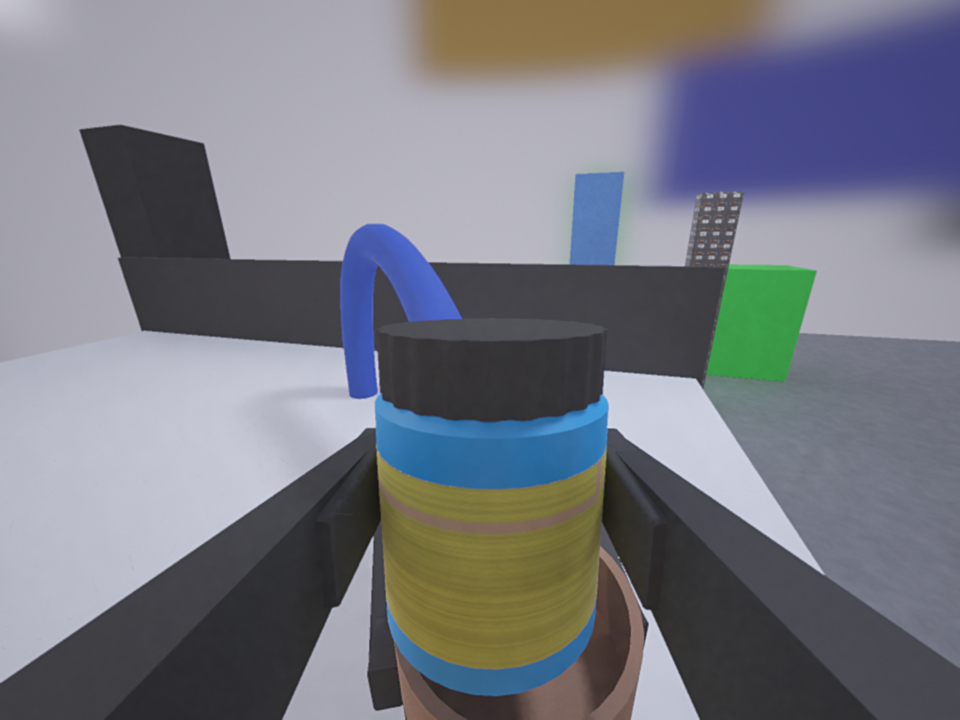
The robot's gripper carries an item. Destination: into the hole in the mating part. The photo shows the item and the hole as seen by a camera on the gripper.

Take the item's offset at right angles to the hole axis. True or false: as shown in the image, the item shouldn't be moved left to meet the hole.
True
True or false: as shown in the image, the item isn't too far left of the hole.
False
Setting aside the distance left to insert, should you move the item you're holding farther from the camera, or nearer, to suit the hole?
Farther
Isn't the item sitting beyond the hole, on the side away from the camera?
No
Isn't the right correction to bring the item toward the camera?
No
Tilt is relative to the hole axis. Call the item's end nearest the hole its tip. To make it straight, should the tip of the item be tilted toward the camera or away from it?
The tip should be tilted 9° away from the camera.
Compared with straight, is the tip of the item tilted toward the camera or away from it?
The tip is tilted 9° toward the camera.
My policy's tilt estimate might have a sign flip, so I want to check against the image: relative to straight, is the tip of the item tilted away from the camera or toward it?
The tip is tilted toward the camera.
